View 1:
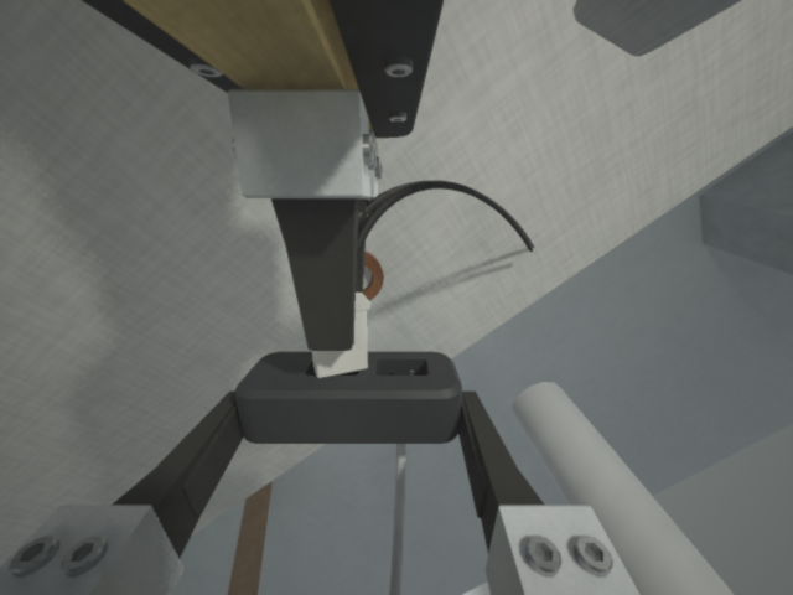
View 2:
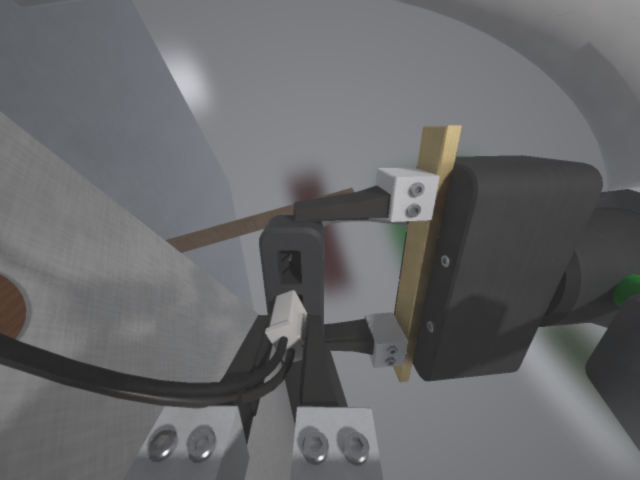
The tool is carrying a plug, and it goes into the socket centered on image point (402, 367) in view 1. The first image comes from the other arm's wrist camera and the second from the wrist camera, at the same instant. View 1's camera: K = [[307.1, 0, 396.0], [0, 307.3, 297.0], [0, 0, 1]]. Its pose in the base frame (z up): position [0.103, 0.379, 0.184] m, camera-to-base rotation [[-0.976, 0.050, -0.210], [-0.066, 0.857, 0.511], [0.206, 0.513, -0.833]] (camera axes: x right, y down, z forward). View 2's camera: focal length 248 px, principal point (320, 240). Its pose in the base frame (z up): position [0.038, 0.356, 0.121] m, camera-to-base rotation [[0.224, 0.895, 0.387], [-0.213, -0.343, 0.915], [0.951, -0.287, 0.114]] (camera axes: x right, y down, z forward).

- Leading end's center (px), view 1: (340, 366)
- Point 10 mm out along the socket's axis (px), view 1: (402, 336)
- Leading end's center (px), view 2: (292, 306)
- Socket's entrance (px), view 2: (289, 268)
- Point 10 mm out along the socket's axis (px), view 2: (286, 282)
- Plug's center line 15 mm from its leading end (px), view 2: (289, 332)
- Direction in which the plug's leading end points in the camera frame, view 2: [-0.02, -0.40, 0.92]
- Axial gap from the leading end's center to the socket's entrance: 0.3 mm
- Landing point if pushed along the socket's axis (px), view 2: (292, 305)
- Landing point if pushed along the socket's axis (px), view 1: (340, 367)
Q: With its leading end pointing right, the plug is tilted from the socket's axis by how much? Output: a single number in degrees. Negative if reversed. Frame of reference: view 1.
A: -1
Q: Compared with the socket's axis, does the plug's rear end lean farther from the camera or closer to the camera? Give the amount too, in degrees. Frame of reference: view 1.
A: 2° closer
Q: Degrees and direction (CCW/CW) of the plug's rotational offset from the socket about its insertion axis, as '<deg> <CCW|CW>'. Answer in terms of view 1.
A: 22 CCW
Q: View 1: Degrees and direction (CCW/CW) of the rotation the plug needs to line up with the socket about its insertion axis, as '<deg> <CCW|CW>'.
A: 22 CW
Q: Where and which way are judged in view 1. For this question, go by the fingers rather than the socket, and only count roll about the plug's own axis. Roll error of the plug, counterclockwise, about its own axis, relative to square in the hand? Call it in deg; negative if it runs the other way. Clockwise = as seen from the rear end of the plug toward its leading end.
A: +22
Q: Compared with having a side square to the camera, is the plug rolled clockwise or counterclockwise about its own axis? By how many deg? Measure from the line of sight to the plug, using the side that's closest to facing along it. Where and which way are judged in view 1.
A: 10° counterclockwise
